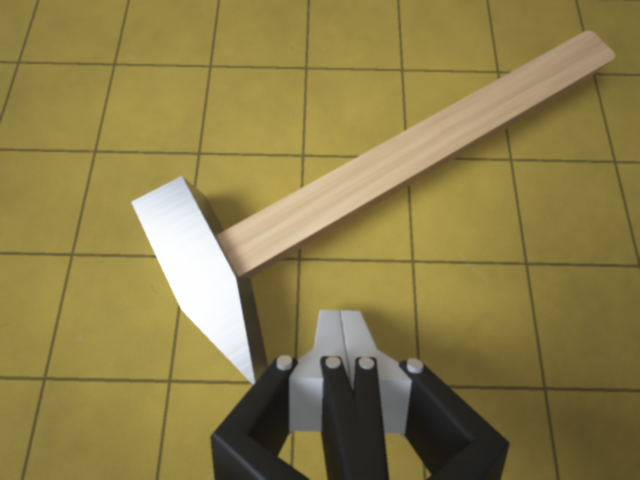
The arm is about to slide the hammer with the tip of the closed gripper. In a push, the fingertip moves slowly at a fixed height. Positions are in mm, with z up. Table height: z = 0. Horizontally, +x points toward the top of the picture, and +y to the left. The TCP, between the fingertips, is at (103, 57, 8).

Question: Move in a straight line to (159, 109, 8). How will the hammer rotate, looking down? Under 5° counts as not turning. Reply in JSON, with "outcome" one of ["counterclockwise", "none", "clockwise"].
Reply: {"outcome": "counterclockwise"}

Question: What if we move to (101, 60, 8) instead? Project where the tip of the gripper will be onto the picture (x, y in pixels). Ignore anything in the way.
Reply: (331, 332)
